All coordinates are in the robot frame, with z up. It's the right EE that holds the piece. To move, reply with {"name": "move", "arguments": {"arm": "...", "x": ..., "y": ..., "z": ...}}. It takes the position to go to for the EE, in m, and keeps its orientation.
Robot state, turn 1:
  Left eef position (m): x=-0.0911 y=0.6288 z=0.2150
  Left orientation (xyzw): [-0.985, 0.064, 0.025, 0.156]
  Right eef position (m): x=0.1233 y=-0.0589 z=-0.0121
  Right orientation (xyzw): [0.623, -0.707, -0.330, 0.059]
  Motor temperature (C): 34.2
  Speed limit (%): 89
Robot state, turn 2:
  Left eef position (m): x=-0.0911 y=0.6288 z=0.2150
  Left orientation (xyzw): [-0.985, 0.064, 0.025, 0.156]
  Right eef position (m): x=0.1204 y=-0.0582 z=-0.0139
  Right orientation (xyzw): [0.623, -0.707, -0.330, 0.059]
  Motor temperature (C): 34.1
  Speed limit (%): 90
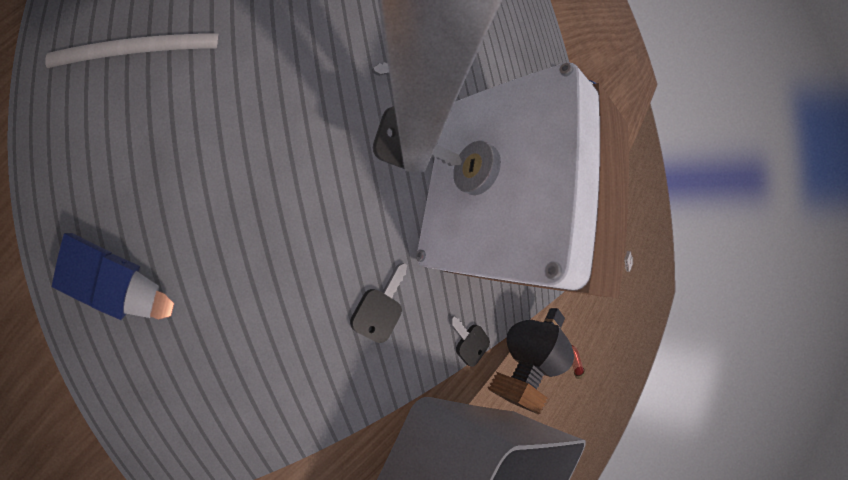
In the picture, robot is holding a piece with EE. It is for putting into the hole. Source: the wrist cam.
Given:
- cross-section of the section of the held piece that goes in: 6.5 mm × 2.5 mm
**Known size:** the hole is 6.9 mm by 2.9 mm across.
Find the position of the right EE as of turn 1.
x=0.1233 y=-0.0589 z=-0.0121
